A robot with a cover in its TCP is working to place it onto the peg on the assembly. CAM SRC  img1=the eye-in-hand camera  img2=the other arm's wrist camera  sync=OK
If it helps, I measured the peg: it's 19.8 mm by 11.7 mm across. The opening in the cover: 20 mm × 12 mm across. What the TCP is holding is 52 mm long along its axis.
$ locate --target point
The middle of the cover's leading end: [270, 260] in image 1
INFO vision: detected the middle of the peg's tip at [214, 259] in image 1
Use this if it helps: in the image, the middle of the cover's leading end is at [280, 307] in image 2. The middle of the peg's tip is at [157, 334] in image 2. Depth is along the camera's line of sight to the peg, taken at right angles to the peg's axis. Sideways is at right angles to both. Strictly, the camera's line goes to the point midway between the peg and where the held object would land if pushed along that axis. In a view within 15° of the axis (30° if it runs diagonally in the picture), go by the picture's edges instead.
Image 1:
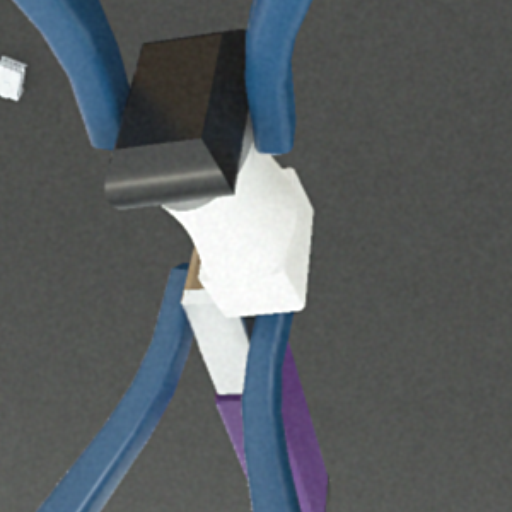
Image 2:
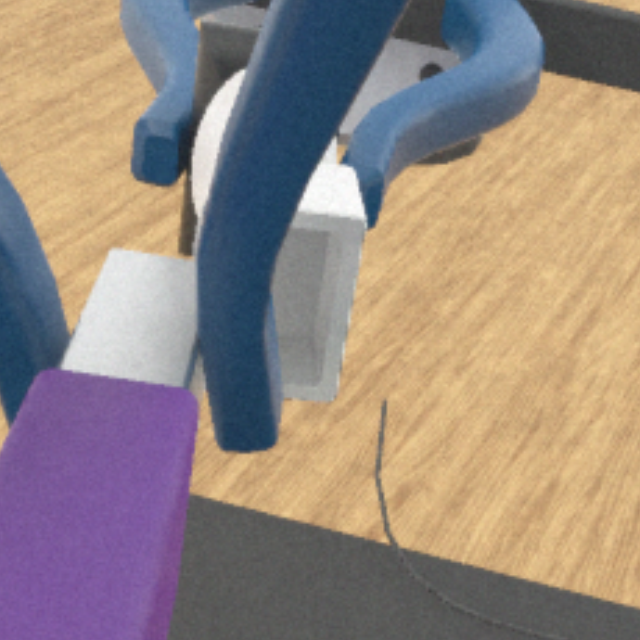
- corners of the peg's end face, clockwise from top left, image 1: [199, 228], [244, 226], [231, 292], [183, 294]
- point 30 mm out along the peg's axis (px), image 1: [179, 156]
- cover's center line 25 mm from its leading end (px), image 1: [227, 187]
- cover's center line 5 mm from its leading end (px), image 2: [277, 286]
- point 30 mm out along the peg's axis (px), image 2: [184, 248]
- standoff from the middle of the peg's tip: 3.7 mm
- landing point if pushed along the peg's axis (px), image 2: [278, 318]
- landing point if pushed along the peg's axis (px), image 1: [273, 272]
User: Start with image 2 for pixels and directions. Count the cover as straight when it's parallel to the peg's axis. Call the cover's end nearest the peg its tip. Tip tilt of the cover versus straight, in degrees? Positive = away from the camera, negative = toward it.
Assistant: +6°
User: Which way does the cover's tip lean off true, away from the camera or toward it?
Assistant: Away
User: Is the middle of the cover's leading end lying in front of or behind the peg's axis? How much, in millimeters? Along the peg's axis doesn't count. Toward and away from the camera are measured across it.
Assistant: in front, 5.2 mm
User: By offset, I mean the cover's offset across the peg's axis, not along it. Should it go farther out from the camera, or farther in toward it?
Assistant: Farther out from the camera, 5.2 mm.
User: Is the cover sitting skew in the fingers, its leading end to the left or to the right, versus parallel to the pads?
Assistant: right
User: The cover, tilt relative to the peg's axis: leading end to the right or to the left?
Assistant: right
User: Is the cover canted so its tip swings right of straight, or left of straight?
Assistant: Right
